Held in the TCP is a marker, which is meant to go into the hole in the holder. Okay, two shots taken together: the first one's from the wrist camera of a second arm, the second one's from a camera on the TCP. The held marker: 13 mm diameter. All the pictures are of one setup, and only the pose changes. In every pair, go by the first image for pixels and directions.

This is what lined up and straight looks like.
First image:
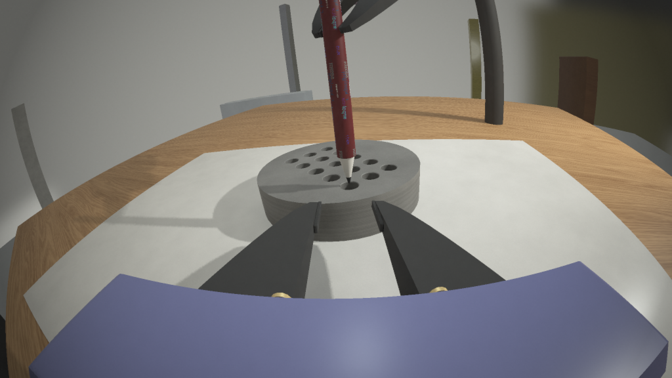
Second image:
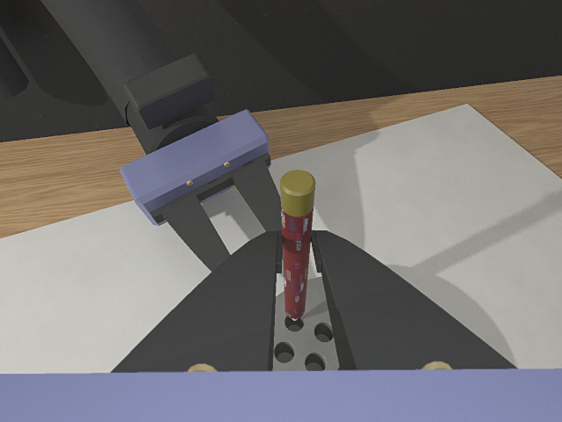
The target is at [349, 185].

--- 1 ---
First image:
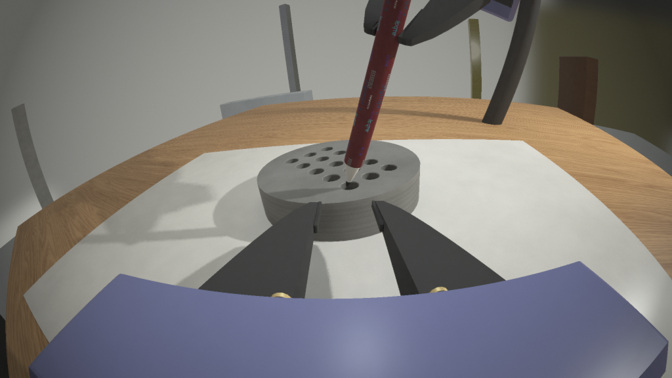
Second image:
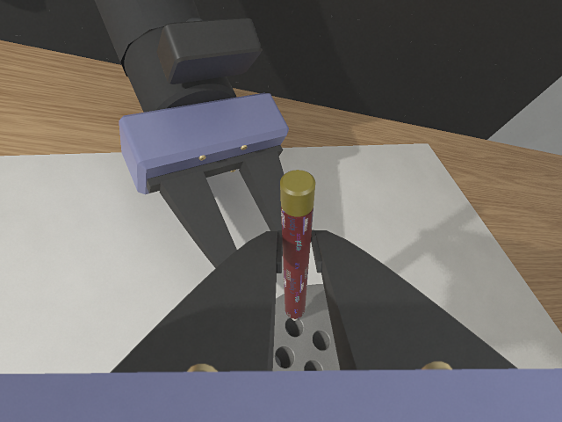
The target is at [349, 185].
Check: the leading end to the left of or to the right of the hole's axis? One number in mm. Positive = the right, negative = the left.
-2

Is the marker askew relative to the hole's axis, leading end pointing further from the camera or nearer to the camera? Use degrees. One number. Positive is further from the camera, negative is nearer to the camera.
14

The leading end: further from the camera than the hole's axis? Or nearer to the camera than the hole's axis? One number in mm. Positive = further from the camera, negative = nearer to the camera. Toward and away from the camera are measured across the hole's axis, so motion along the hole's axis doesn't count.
-3
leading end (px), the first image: [346, 186]
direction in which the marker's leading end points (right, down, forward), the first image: [-0.19, 0.75, 0.63]

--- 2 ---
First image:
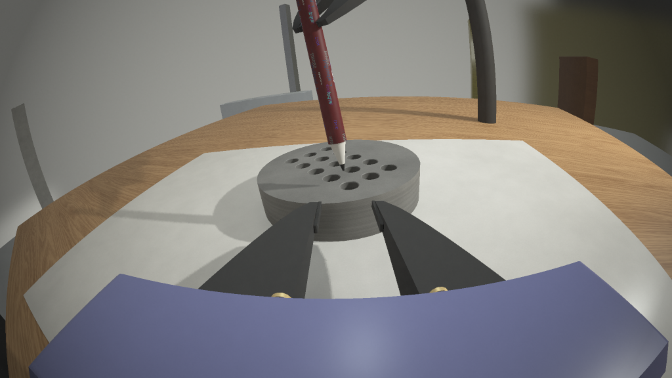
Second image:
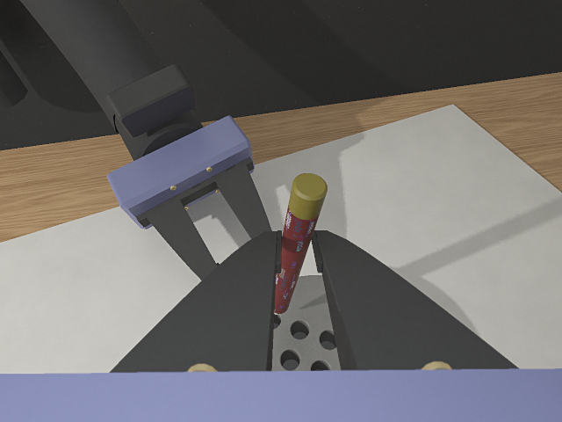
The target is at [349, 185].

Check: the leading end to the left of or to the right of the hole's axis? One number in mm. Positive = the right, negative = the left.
-3

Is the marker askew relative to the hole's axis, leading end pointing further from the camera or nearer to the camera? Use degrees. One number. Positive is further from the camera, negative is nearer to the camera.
-6

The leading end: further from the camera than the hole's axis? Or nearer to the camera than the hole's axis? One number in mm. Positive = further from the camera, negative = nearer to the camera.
2
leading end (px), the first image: [343, 170]
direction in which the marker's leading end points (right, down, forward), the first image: [0.21, 0.92, 0.32]

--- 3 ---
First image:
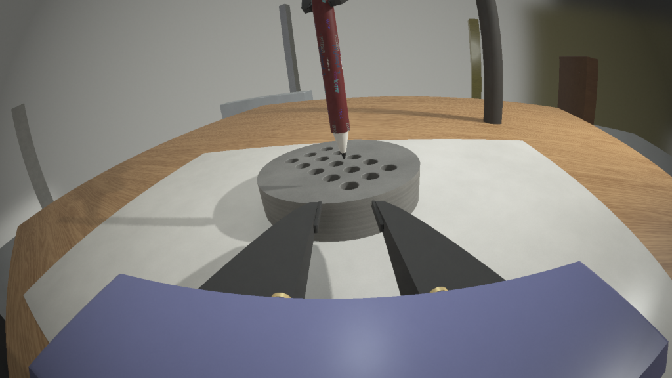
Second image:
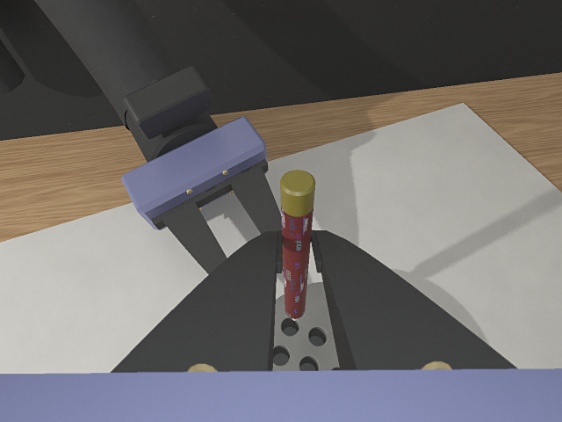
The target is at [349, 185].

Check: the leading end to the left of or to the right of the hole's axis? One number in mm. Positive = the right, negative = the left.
-2

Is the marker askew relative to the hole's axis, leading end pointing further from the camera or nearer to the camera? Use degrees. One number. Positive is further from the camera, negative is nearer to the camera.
3

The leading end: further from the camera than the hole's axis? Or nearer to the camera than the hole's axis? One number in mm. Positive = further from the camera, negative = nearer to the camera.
3
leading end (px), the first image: [344, 158]
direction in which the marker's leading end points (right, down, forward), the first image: [0.13, 0.87, 0.48]

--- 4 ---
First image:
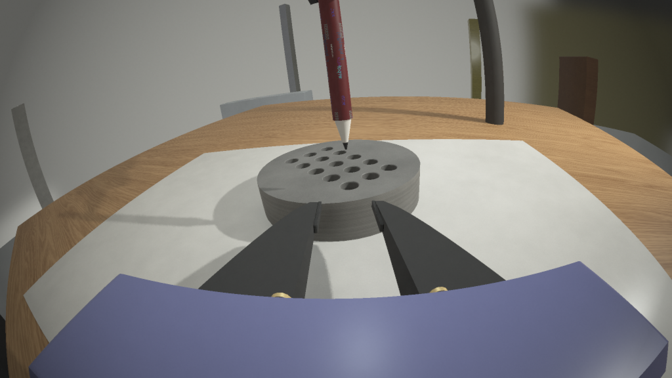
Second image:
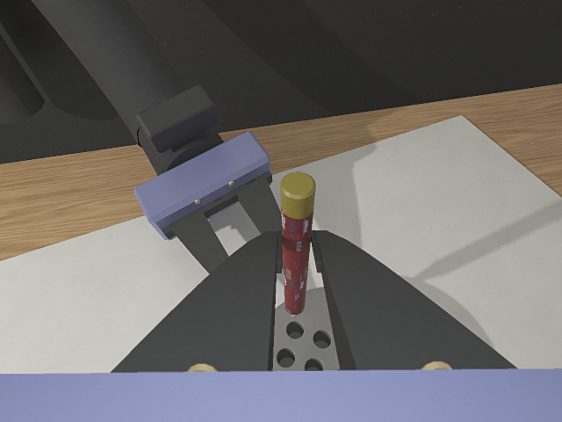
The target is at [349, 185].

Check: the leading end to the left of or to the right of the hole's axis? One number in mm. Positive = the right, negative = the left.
0

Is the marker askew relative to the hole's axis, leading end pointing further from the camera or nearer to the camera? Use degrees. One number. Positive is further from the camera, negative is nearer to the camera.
-2

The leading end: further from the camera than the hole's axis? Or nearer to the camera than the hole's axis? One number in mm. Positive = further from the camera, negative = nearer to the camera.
0
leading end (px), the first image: [346, 149]
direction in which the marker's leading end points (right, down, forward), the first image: [0.11, 0.91, 0.40]

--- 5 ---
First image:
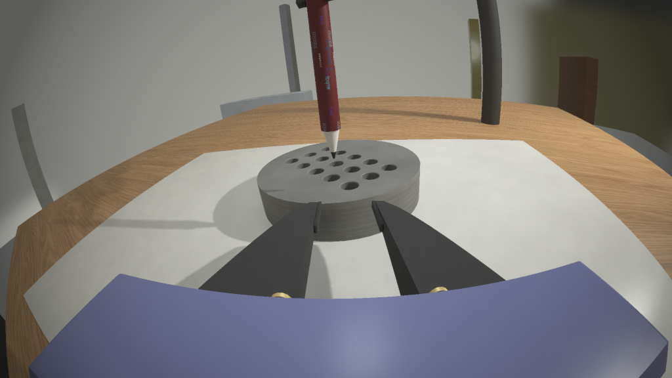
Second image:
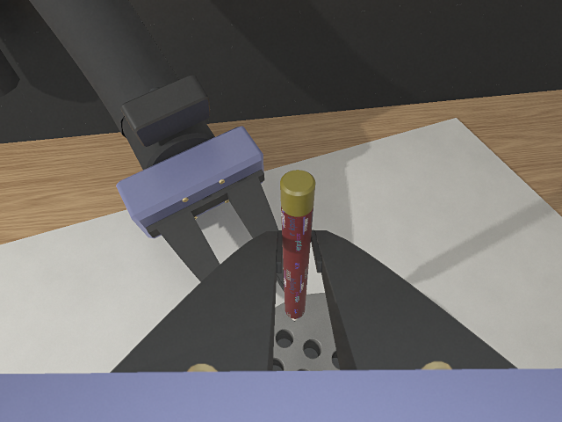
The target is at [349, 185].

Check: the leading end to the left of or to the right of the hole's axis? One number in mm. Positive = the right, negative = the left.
-9

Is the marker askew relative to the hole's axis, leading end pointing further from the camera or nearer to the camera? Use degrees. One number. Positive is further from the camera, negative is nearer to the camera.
3

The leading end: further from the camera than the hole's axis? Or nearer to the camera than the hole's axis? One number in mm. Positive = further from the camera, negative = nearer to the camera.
-1
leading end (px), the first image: [334, 158]
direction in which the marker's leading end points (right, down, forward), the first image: [0.09, 0.87, 0.48]
